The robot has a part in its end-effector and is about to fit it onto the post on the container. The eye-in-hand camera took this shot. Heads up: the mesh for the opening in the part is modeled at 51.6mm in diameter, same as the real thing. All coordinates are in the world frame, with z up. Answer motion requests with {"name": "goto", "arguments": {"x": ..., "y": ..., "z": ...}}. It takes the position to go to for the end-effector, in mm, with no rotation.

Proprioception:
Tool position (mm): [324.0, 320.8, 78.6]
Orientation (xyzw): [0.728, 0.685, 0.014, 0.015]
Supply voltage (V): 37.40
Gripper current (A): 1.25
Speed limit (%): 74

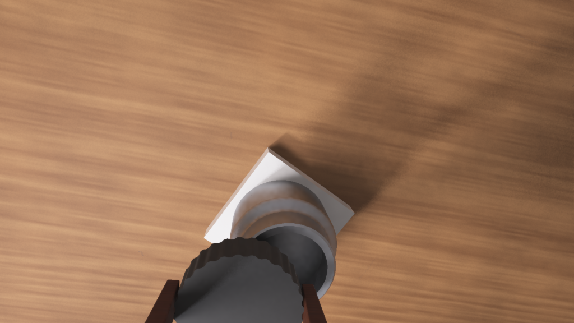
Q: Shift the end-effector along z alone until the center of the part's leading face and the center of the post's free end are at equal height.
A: {"name": "goto", "arguments": {"x": 324.0, "y": 320.8, "z": 72.1}}
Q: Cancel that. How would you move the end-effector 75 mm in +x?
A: {"name": "goto", "arguments": {"x": 399.0, "y": 320.8, "z": 78.6}}
